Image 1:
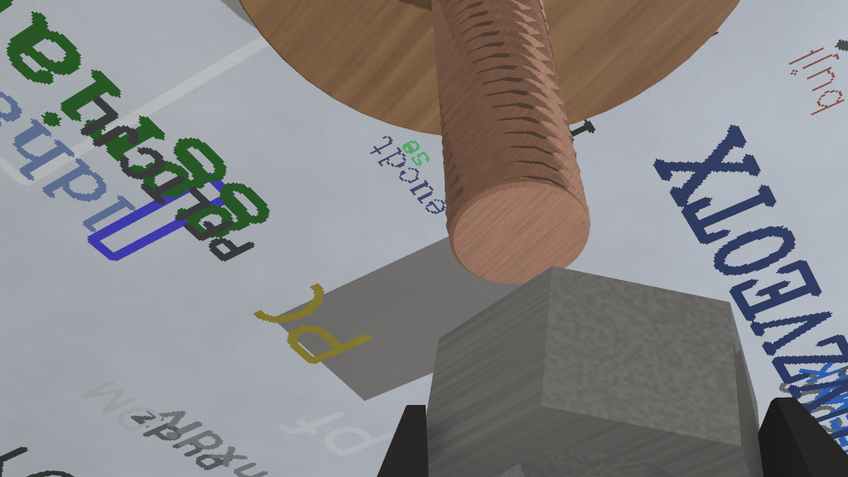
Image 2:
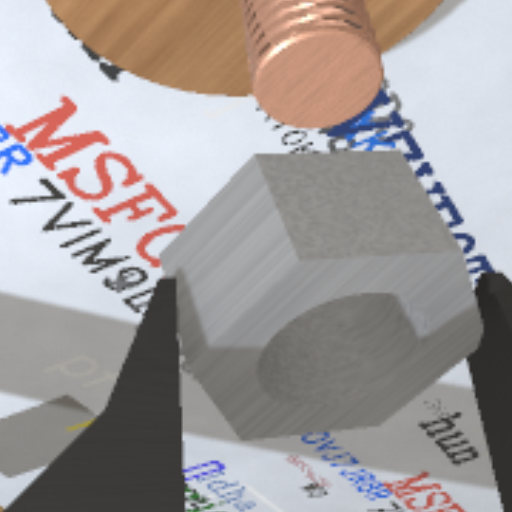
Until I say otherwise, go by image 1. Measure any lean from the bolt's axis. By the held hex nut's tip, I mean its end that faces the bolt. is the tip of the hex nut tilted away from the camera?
no
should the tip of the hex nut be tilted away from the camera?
yes
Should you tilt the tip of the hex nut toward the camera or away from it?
away
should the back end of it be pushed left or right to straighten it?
right
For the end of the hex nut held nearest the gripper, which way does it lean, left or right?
left
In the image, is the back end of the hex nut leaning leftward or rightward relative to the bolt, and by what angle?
Leftward, 11°
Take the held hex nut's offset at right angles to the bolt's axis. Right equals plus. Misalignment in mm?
8.2 mm
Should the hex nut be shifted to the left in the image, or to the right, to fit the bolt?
It should be shifted to the left.
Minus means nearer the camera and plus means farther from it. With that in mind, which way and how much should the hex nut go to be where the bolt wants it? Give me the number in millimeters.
+3.8 mm
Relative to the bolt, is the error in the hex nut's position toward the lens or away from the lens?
Toward the lens
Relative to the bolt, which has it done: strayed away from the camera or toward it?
toward
